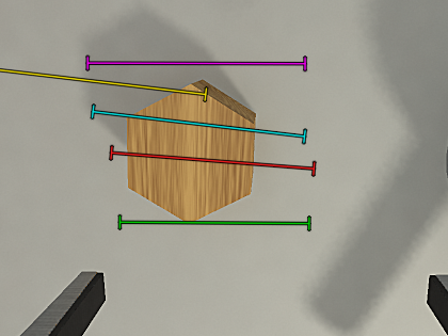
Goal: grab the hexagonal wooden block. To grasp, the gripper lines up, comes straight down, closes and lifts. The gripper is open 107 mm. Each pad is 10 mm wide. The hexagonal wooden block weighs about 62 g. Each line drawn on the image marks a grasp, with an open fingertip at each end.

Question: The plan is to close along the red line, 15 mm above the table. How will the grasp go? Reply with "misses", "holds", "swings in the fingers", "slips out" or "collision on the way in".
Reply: holds
